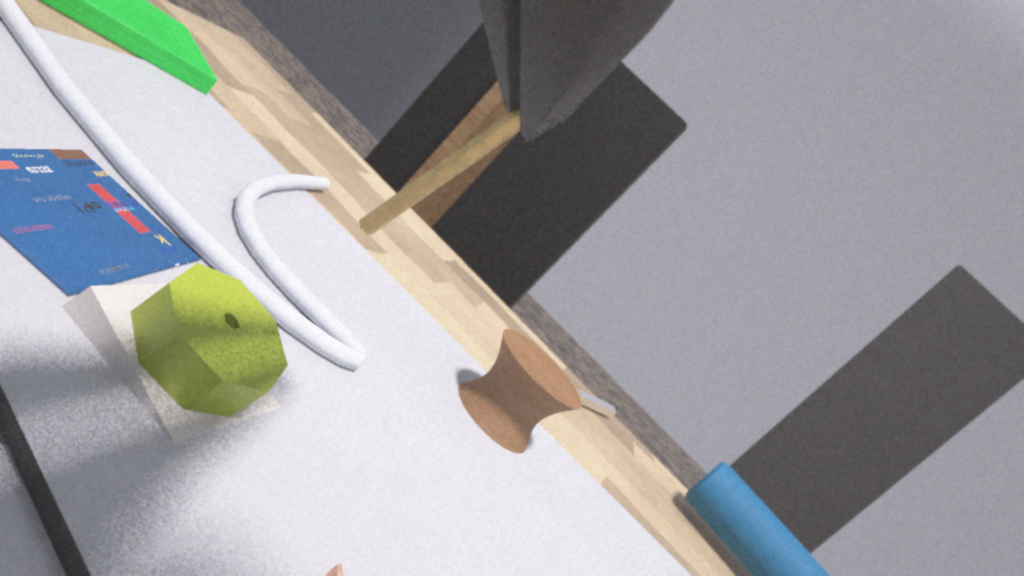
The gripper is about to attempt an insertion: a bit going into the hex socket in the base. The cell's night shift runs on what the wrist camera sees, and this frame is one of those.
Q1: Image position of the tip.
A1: x=364, y=228
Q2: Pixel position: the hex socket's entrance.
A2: x=232, y=320
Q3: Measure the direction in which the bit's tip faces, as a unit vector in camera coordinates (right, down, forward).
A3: [-0.82, 0.53, 0.23]
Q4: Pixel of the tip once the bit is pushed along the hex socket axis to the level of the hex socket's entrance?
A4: x=232, y=321
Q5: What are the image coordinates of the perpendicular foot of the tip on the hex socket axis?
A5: x=364, y=227
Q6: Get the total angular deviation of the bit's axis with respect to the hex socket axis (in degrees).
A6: 0.1
